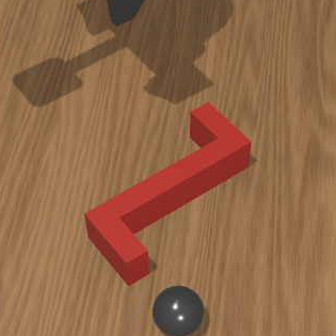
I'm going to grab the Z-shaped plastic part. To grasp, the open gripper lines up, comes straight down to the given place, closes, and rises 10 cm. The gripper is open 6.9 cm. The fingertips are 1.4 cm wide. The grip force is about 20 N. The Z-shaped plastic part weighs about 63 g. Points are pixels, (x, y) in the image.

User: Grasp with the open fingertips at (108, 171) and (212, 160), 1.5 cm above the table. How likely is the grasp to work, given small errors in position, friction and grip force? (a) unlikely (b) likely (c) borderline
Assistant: a
